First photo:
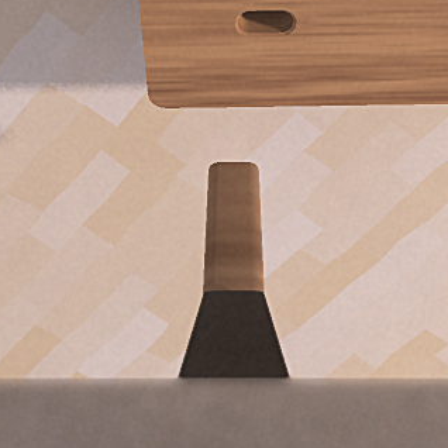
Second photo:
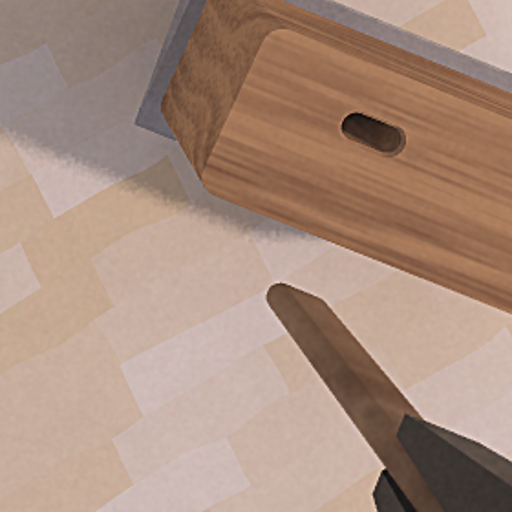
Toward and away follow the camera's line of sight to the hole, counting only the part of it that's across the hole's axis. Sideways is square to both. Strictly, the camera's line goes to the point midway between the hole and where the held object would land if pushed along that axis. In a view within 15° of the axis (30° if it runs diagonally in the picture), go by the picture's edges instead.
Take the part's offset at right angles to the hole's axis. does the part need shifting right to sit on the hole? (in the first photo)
yes
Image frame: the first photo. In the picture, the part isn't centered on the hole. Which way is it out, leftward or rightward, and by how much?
Leftward, 7 mm
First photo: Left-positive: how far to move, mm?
-7 mm
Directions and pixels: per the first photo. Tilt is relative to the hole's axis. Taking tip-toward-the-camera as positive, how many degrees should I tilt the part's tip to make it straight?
6 degrees
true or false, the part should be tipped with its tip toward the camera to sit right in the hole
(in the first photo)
true
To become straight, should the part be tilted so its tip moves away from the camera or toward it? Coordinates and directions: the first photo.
It should be tilted so its tip moves toward the camera.
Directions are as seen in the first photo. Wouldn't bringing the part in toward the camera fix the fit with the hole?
Yes
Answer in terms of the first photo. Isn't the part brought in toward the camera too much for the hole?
No
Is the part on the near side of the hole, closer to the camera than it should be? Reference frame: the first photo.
No
